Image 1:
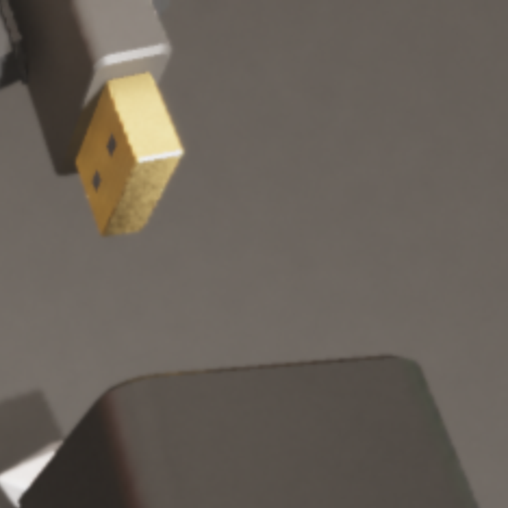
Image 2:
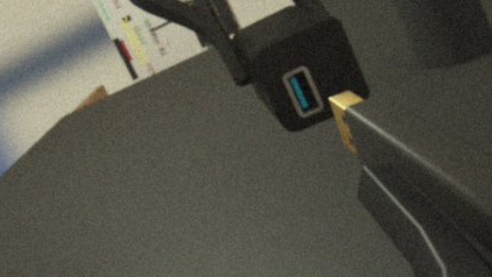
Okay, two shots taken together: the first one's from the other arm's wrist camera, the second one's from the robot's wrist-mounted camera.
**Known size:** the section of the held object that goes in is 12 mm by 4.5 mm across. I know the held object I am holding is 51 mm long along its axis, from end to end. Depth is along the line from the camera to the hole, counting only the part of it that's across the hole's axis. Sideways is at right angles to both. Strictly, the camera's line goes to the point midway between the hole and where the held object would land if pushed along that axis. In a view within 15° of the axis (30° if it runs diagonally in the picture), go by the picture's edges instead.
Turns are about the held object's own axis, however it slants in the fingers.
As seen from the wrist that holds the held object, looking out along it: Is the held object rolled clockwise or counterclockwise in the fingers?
Counterclockwise
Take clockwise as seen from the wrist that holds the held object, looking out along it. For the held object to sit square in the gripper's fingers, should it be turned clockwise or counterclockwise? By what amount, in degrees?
20 degrees clockwise
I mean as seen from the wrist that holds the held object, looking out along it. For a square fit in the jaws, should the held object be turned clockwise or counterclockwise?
Clockwise
